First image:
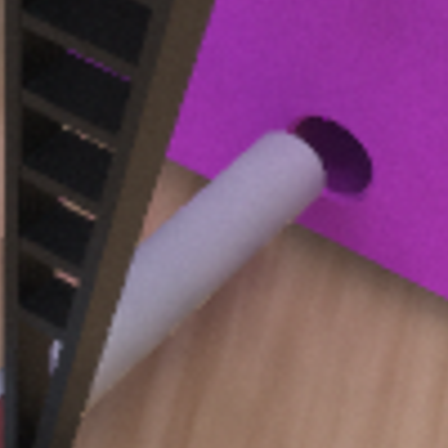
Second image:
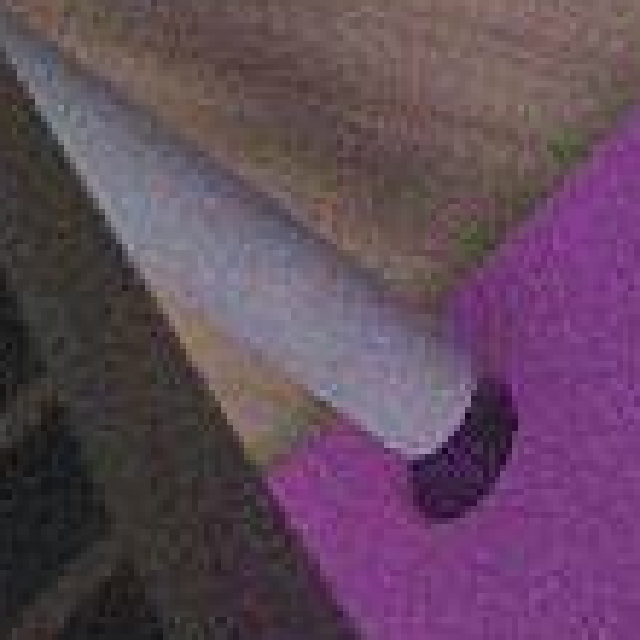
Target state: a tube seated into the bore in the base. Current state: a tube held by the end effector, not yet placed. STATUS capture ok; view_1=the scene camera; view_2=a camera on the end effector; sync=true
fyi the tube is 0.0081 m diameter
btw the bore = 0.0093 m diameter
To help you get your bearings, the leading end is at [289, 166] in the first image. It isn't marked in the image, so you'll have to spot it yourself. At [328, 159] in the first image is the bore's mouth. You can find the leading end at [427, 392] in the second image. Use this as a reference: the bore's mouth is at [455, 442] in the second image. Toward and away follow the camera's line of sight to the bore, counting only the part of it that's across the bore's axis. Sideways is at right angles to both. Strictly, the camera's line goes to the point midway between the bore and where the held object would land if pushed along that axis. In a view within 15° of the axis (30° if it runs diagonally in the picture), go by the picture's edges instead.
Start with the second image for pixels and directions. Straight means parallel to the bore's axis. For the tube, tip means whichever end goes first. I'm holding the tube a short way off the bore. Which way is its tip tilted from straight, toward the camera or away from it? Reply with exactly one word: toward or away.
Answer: away
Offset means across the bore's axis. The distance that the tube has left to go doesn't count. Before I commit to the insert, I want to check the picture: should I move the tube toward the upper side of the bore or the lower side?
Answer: Move it toward the lower side in the picture.
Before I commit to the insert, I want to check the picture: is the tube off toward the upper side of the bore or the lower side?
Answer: It's off toward the upper side in the picture.
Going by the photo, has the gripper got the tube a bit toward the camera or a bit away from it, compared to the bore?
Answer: A bit toward the camera, 1.5 mm.
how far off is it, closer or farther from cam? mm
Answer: closer, 1.5 mm
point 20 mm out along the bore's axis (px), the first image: [218, 262]
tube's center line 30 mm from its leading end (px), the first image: [124, 316]
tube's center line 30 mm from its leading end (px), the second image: [67, 133]
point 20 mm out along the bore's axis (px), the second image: [222, 260]
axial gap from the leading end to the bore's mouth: 4.5 mm
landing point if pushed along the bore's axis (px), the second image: [479, 432]
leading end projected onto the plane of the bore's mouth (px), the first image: [313, 144]
